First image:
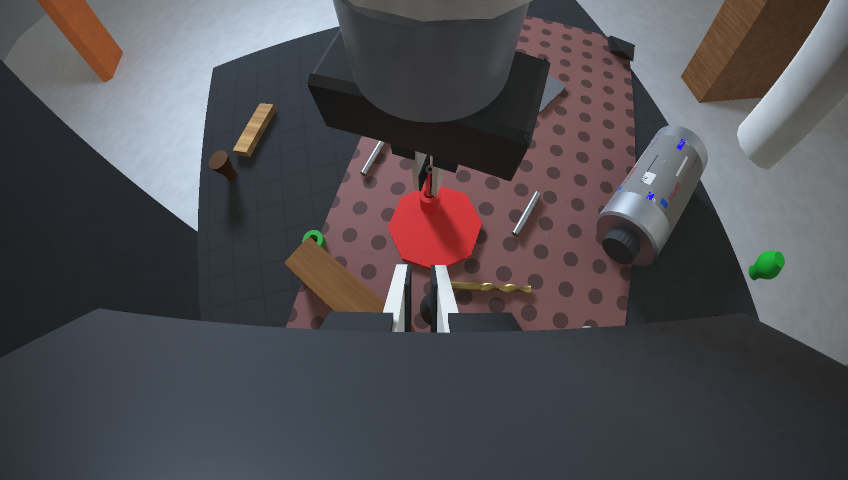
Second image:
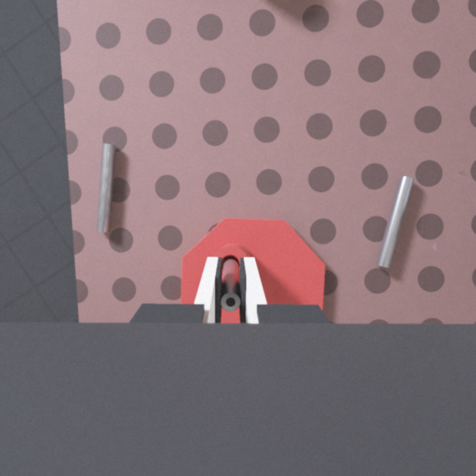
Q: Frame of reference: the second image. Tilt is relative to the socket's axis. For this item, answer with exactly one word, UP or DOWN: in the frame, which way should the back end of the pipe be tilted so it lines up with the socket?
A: UP

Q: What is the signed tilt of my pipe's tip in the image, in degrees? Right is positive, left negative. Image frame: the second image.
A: -5°

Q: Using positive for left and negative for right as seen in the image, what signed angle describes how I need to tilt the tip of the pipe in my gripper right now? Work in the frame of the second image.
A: -5°

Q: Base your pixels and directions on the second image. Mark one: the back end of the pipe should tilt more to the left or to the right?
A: left
